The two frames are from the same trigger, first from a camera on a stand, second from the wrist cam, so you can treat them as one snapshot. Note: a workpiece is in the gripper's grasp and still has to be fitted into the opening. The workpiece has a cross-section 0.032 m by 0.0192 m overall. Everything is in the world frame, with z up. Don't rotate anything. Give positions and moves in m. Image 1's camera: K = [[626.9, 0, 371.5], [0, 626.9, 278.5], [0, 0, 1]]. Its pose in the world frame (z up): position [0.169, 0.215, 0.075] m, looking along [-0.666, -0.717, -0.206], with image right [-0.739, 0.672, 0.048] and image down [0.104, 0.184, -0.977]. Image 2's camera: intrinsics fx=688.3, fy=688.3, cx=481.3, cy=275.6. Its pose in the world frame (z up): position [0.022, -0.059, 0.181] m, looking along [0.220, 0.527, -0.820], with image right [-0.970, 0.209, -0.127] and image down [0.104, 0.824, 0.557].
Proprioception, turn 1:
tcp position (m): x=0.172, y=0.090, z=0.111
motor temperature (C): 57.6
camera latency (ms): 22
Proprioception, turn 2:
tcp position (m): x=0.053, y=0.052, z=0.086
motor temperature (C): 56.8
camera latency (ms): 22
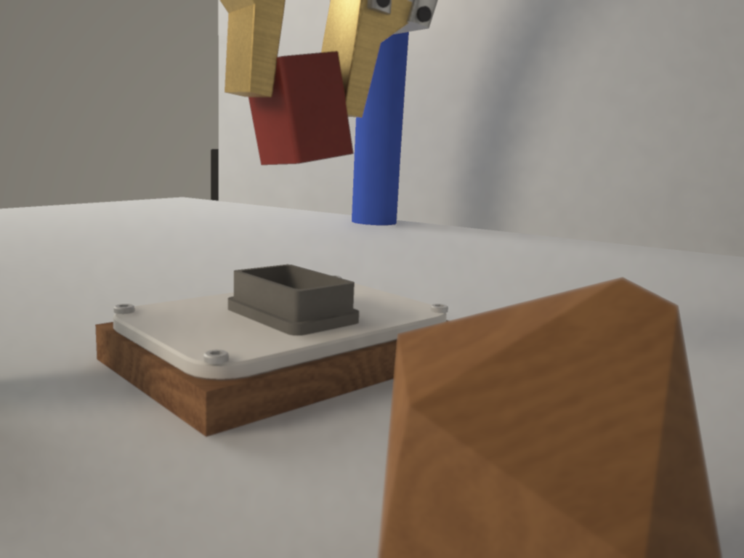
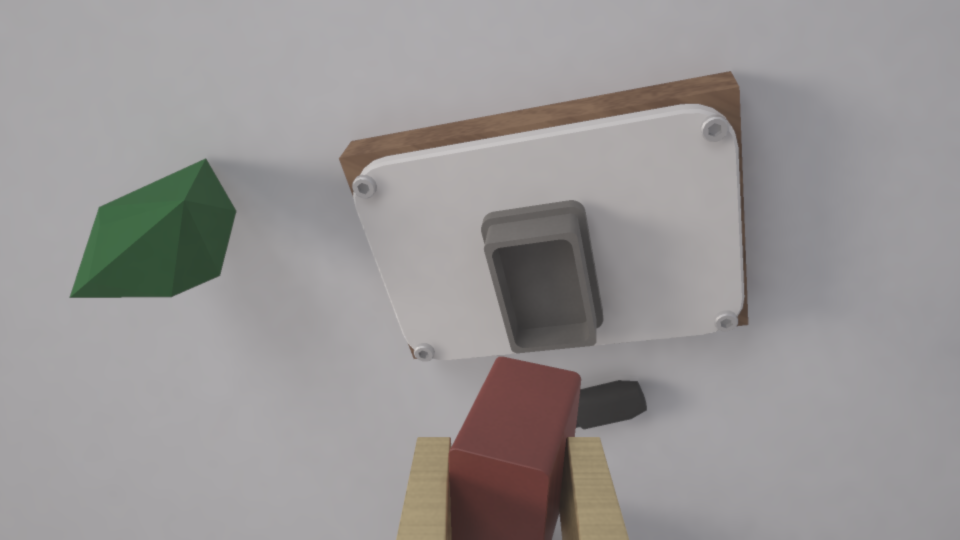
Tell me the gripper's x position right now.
0.053 m

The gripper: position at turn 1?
x=0.172, y=0.090, z=0.111

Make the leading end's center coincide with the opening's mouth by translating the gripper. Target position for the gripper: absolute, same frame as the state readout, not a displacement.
x=0.052, y=0.046, z=0.047

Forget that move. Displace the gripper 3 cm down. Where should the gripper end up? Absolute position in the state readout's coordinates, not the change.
x=0.053, y=0.052, z=0.056
